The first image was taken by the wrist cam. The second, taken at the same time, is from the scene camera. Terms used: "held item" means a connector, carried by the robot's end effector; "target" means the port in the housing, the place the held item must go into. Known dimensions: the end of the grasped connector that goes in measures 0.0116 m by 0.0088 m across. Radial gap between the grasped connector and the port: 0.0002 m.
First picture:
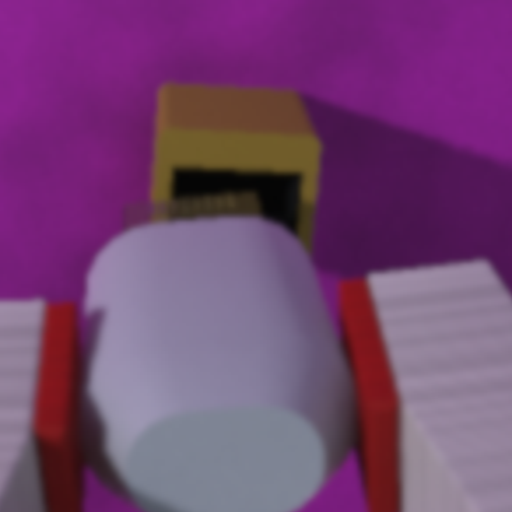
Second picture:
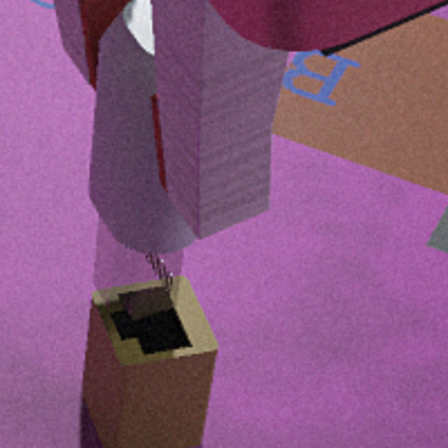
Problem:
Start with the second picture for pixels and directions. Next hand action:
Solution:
Roll the connector 8 degrees clockwise, as seen from its back end. Shift the connector 0.31 cm right and 0.28 cm closer to the camera. Then slide it straight in.
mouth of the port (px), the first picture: (235, 205)
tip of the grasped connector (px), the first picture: (192, 231)
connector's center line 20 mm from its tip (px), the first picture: (203, 312)
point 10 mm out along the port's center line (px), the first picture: (240, 237)
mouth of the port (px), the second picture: (154, 319)
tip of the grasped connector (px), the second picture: (136, 285)
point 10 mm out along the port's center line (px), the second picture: (161, 268)
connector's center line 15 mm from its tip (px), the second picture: (144, 208)
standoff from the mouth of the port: 0.33 cm
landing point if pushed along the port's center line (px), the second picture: (134, 302)
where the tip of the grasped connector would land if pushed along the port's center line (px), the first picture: (191, 220)
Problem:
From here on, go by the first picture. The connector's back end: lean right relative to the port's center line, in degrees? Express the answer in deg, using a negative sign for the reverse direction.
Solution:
1
